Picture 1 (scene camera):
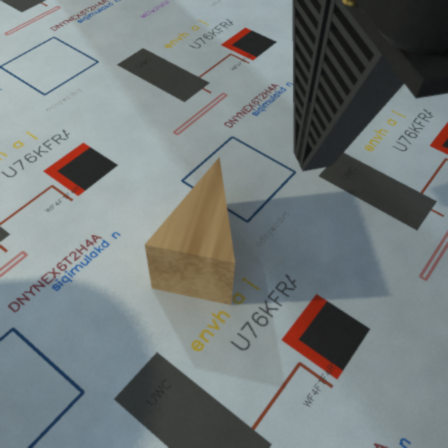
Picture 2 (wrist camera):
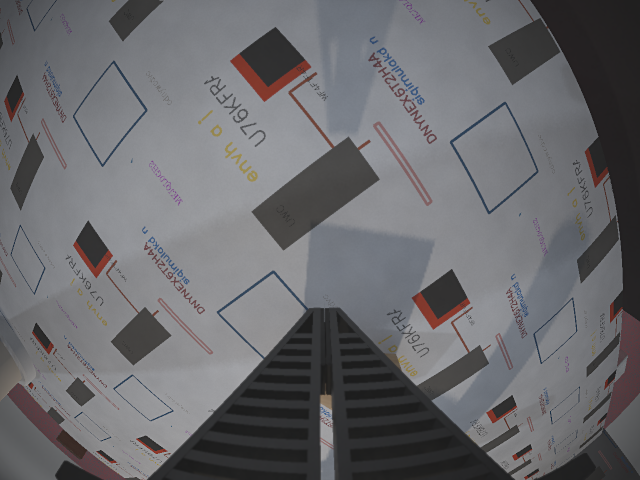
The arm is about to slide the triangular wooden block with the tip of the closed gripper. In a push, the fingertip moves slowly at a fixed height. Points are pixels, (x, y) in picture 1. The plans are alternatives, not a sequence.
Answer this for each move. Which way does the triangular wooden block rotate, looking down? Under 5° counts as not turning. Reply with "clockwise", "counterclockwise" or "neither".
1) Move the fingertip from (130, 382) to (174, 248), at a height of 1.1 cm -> clockwise
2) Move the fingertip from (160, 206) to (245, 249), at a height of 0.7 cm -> clockwise
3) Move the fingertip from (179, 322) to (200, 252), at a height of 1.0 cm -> neither
